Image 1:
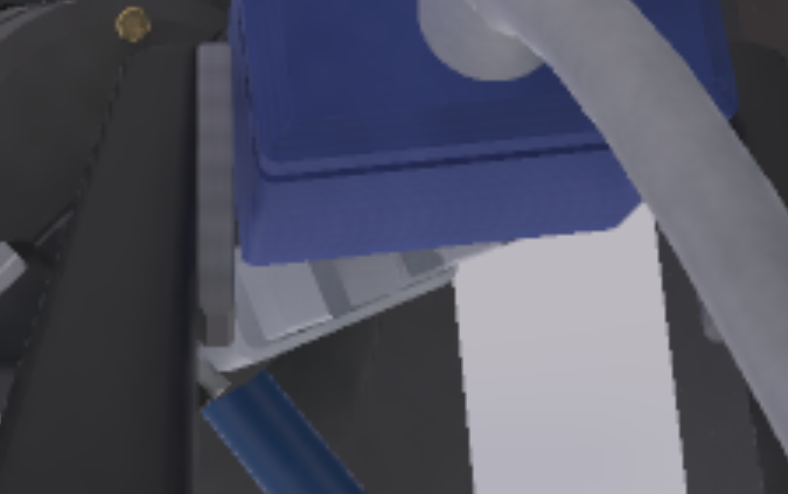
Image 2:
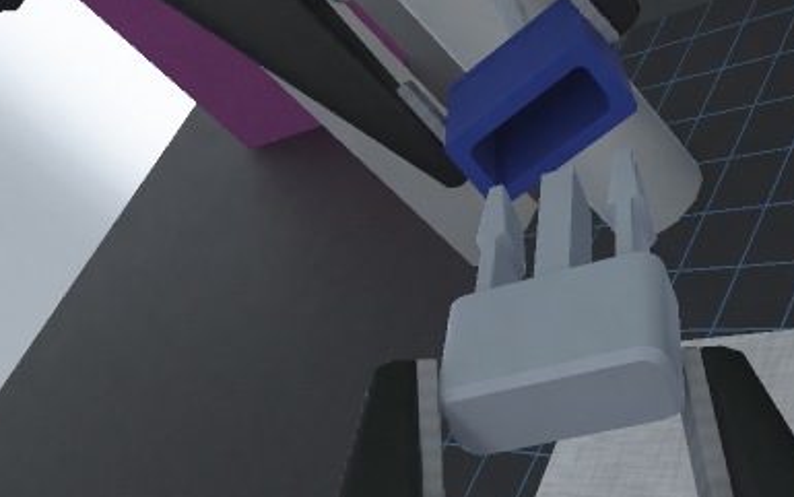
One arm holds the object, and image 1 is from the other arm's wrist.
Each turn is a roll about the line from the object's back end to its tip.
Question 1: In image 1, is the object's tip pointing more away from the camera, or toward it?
Toward
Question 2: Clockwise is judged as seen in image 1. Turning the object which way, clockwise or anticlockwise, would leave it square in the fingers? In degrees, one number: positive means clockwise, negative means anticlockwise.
-22
